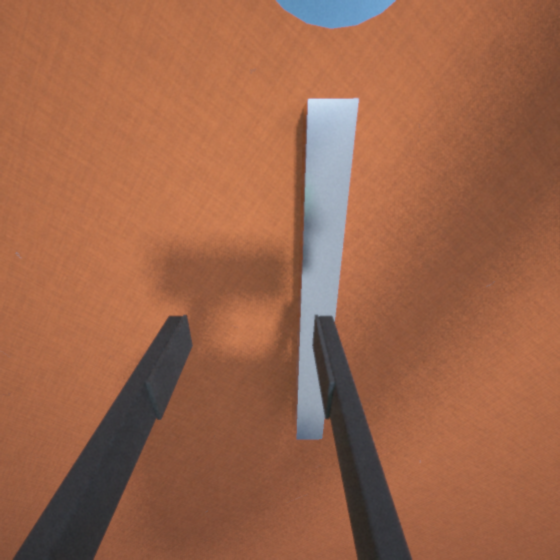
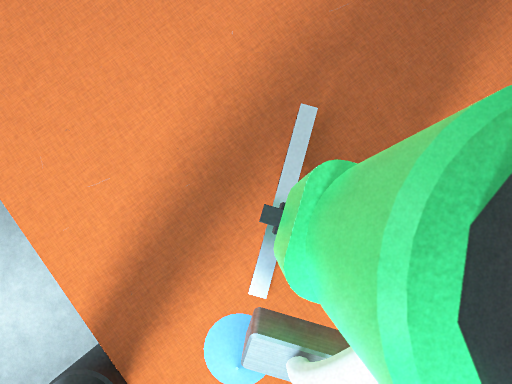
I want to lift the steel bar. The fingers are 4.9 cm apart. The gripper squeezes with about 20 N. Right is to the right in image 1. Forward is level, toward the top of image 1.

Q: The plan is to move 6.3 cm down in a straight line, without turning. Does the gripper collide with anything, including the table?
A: Yes
